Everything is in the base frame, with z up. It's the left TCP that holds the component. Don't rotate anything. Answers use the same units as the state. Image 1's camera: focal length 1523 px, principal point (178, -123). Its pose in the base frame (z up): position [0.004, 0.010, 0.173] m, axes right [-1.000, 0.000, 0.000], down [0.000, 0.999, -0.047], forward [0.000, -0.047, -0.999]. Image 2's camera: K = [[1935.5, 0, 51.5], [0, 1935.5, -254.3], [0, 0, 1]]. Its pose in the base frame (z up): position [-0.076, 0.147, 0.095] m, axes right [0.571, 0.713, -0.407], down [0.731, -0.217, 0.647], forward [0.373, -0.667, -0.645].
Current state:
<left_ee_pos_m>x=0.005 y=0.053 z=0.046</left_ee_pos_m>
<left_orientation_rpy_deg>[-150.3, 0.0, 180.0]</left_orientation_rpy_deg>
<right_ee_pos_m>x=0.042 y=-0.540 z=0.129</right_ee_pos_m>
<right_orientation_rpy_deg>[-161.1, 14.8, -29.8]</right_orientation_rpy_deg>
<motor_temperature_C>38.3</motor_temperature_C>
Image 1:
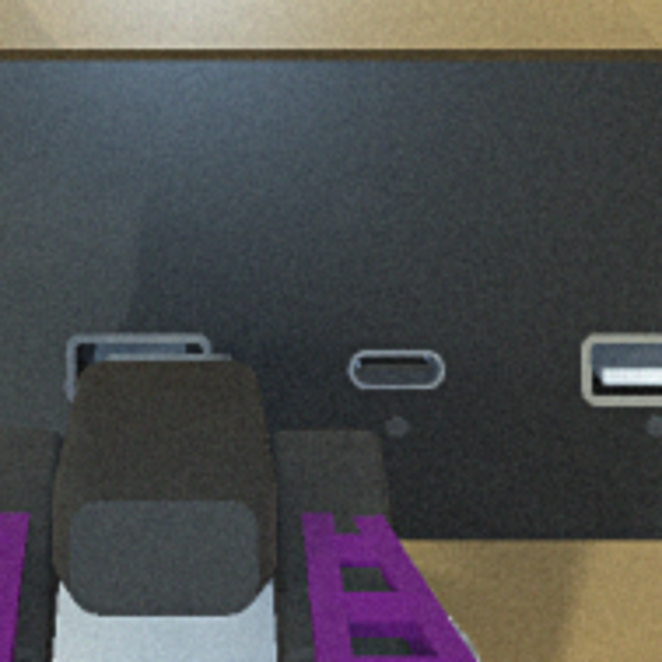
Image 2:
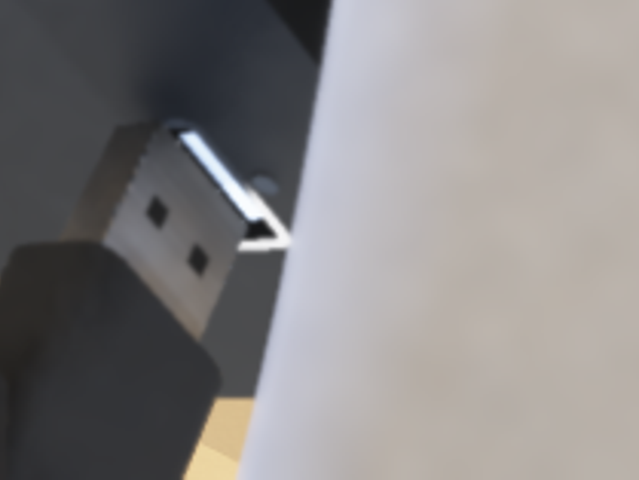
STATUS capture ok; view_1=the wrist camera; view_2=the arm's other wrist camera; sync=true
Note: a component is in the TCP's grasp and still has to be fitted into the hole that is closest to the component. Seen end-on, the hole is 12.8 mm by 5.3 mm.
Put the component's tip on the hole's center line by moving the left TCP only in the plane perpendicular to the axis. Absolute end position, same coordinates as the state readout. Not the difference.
x=0.008 y=0.053 z=0.046

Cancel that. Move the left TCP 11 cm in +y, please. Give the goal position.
x=0.005 y=0.163 z=0.046
